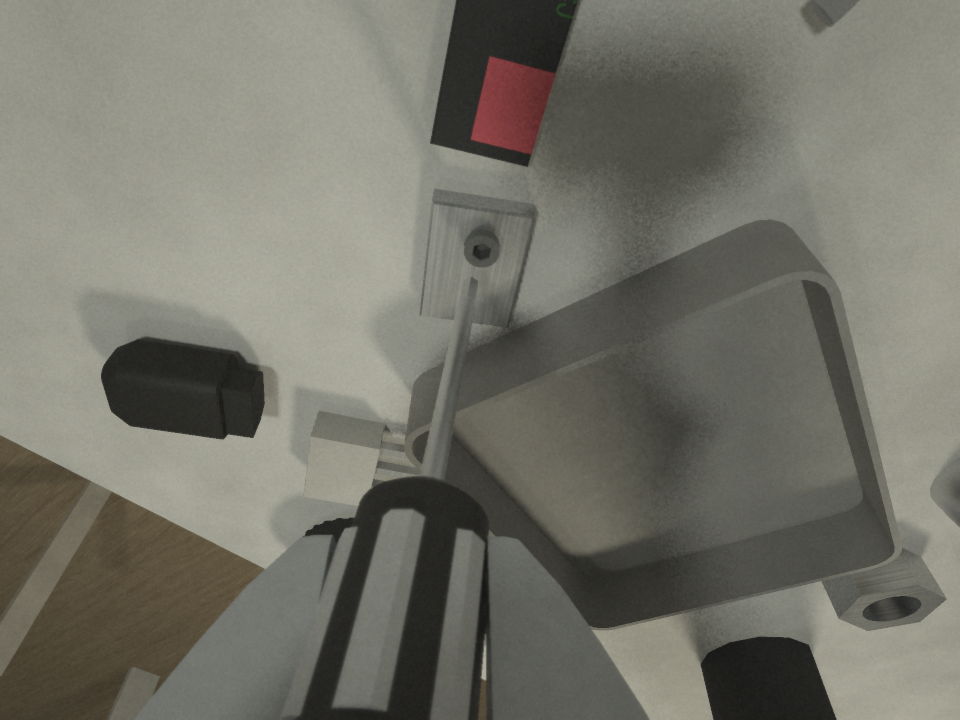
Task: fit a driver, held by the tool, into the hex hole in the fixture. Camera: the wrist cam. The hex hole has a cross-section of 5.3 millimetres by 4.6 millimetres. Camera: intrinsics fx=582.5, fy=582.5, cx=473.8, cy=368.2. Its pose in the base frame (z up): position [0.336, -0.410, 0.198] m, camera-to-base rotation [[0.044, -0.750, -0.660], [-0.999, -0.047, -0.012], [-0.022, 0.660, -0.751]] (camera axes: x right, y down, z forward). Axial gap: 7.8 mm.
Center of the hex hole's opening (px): [481, 252]
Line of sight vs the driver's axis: 30°
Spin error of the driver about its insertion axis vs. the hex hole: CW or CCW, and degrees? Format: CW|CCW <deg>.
CCW 7
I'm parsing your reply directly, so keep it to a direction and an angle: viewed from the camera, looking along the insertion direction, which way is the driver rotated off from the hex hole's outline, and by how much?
counterclockwise 7°
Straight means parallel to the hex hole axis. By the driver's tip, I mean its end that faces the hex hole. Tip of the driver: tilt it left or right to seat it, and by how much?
Left by 4°
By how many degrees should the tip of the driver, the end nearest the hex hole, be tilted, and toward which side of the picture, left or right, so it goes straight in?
4° to the left
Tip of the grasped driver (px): [471, 283]
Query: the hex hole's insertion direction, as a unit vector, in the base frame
[0.00, 0.00, -1.00]
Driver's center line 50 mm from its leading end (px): [446, 407]
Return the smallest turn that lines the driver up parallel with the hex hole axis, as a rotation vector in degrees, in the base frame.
[4, -3, 0]
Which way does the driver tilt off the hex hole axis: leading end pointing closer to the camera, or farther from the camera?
Farther
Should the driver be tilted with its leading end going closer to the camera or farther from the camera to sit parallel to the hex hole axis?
Closer
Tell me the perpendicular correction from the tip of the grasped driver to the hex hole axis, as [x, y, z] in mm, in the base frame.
[5.1, -2.5, 0.0]
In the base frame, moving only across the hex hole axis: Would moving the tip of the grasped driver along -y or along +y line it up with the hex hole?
-y
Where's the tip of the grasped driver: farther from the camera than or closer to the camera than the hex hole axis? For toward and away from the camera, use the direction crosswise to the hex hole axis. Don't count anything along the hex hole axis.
Farther
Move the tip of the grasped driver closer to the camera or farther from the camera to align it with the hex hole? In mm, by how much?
Closer, 5.1 mm
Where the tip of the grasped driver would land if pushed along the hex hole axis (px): [471, 267]
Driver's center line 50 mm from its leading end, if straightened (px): [464, 417]
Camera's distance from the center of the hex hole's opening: 16.3 cm
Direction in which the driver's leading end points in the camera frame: [0.10, -0.61, 0.78]
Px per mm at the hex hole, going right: 3.7
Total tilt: 5°
